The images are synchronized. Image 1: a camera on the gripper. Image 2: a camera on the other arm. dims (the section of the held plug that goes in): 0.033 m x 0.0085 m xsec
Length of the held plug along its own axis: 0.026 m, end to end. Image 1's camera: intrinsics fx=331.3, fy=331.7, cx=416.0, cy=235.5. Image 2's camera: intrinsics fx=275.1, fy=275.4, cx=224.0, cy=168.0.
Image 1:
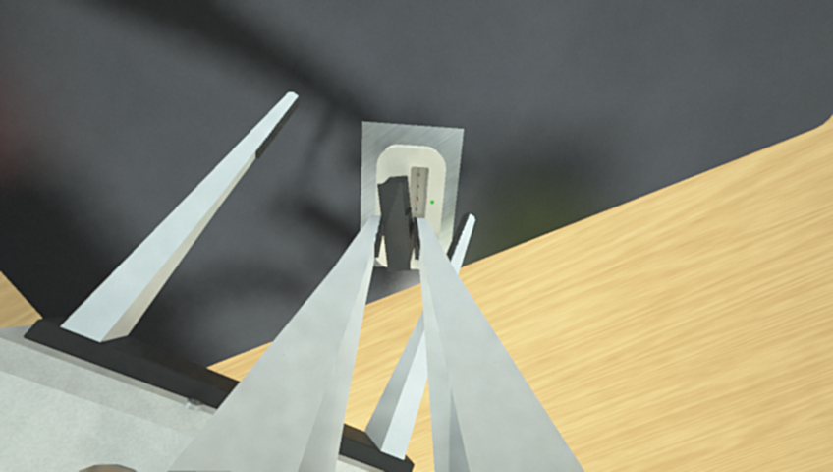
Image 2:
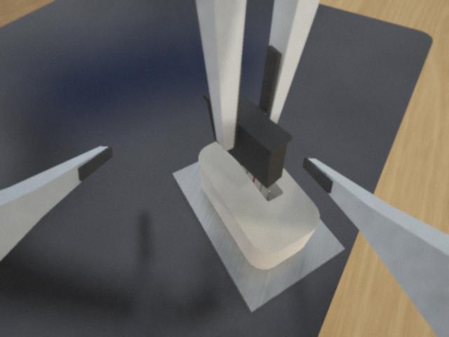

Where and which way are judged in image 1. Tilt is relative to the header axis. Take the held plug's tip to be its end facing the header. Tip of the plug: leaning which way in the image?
Right
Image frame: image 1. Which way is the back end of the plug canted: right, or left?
It's canted left.
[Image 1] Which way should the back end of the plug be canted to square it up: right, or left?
It should be canted right.
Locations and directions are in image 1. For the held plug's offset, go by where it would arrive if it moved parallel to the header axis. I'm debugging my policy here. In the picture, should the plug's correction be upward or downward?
Upward
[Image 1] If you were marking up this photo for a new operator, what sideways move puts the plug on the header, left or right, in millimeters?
Right, 8 mm
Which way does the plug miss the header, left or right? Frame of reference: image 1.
left
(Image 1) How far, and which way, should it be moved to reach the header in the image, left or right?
8 mm right
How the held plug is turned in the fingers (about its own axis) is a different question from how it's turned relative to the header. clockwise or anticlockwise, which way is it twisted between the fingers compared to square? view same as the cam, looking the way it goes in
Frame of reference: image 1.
anticlockwise
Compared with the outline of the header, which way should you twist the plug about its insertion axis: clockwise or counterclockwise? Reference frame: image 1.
Twist it clockwise.
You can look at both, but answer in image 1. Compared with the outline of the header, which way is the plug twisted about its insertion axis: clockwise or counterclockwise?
It's twisted counterclockwise.
